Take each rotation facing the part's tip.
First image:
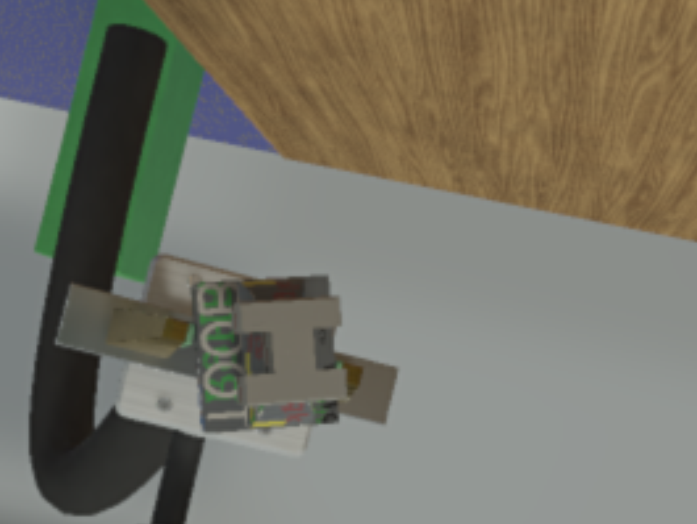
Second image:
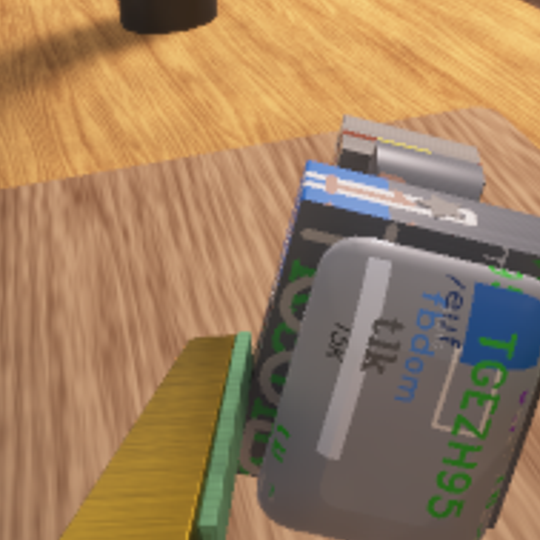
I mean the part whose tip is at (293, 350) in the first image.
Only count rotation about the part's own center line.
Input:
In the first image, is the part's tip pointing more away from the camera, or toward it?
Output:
toward
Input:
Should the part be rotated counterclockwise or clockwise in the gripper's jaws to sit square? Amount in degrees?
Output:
clockwise, 18 deg
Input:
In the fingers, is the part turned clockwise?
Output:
no
